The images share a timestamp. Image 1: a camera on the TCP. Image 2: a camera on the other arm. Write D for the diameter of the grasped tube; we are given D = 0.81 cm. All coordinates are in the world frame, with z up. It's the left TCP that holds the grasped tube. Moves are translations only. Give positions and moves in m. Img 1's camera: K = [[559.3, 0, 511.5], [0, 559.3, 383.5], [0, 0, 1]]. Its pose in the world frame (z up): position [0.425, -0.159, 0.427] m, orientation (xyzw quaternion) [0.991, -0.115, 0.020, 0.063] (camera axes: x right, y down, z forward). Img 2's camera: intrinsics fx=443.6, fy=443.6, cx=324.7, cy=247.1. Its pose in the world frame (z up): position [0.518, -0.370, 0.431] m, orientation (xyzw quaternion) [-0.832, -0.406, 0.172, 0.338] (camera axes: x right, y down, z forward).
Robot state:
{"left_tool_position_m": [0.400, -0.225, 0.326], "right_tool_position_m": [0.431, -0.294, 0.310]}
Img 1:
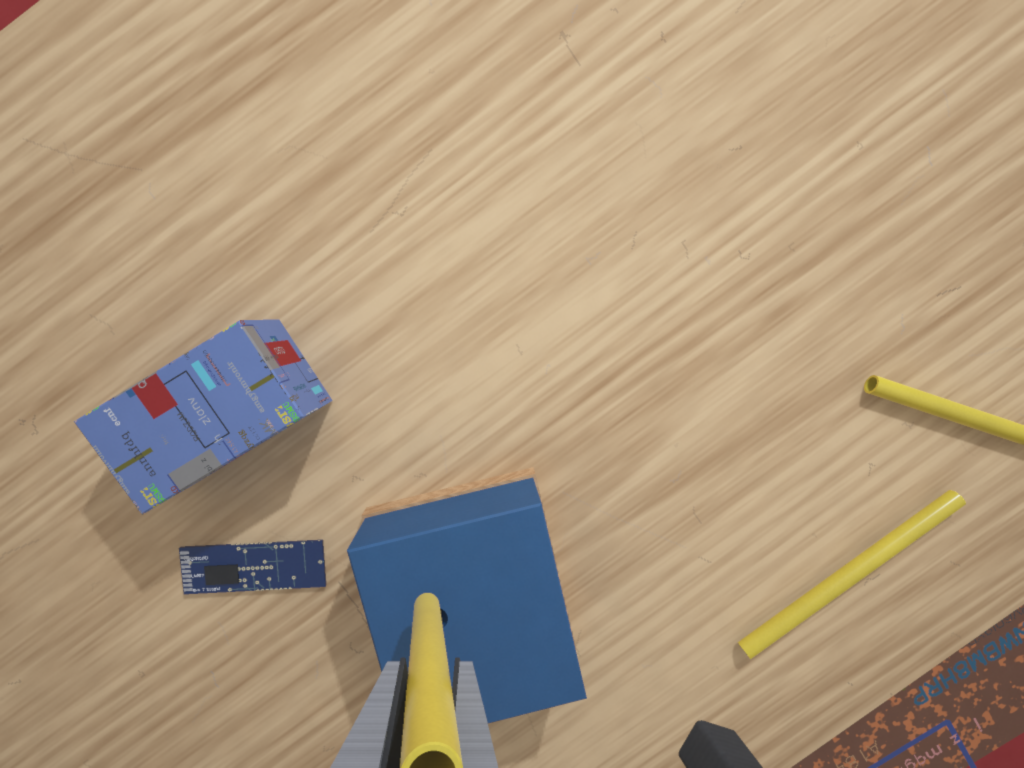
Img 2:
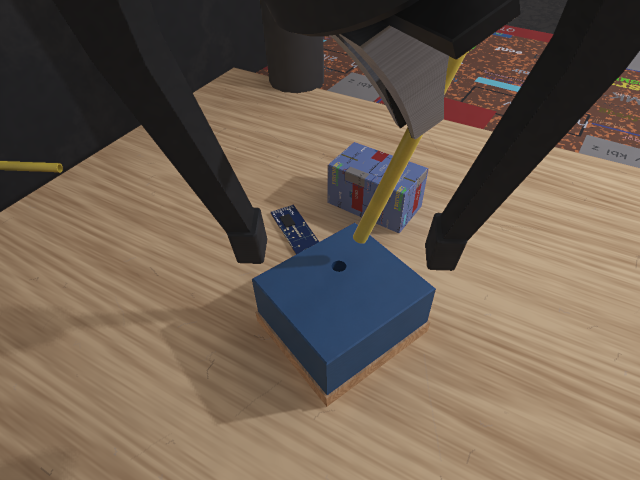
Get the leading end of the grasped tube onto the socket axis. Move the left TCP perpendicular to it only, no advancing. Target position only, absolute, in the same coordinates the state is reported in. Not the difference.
[0.398, -0.238, 0.326]
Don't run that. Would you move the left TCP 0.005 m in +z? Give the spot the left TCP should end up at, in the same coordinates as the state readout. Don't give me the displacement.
[0.400, -0.225, 0.331]
